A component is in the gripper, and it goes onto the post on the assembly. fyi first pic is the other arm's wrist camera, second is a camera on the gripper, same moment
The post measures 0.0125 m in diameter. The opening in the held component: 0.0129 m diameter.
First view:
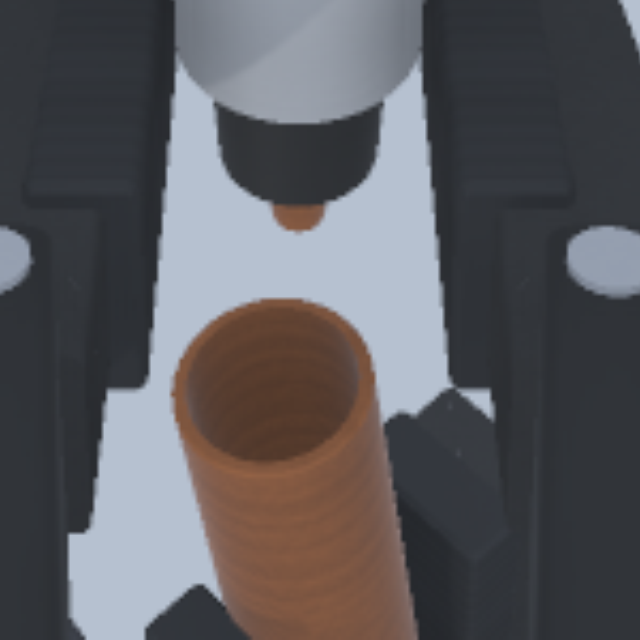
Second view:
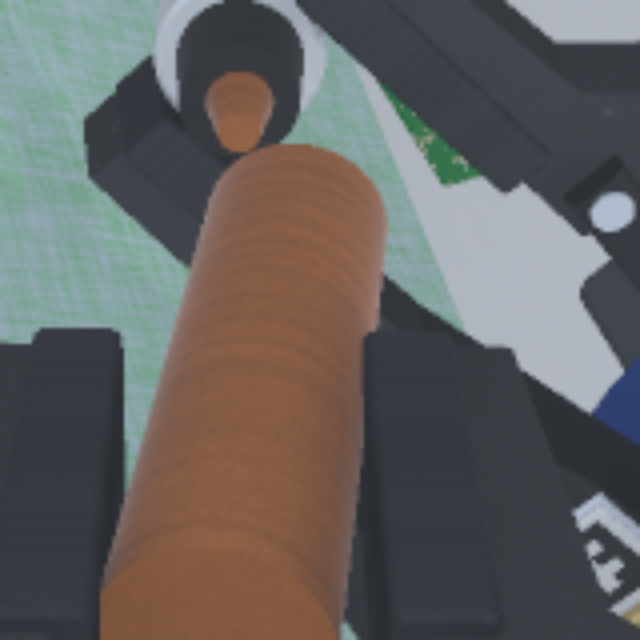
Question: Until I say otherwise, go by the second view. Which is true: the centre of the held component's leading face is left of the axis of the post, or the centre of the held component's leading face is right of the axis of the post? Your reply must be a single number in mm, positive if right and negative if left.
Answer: 5
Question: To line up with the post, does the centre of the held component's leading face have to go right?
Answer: no
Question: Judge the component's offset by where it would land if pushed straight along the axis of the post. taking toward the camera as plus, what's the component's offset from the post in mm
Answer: -2 mm
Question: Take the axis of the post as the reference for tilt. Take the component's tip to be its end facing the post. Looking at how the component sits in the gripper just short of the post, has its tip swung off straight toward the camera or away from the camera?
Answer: Its tip has swung 2° toward the camera.
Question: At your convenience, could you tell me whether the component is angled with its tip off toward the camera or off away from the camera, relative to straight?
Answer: Toward
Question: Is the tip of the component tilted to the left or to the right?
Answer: The tip is tilted to the right.
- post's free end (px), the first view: [298, 211]
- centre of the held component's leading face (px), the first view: [272, 382]
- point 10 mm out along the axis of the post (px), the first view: [298, 302]
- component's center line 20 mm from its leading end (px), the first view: [303, 531]
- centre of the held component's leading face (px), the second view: [297, 221]
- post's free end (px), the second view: [239, 133]
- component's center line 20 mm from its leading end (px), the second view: [271, 353]
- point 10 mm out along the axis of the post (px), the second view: [238, 182]
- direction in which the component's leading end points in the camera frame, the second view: [0.14, -0.43, 0.89]
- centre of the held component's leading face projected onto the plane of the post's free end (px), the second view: [294, 157]
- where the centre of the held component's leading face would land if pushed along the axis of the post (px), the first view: [271, 268]
